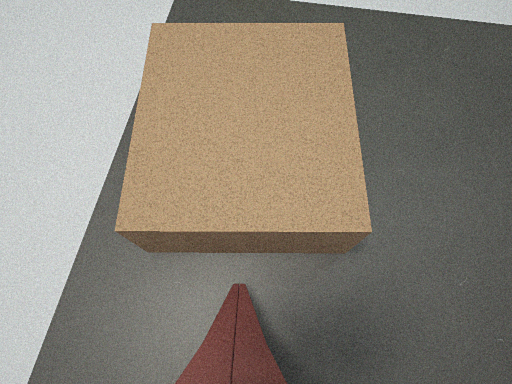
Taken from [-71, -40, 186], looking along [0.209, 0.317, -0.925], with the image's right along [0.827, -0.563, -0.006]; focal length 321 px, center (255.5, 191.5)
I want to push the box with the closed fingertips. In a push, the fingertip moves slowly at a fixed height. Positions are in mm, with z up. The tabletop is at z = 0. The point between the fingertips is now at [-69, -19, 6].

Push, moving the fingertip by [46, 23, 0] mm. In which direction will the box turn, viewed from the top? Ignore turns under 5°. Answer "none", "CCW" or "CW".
CCW

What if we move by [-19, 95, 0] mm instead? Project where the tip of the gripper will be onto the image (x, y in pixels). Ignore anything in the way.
[130, 173]

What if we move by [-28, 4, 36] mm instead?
[175, 308]

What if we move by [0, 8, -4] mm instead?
[231, 274]

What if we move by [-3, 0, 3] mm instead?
[234, 288]
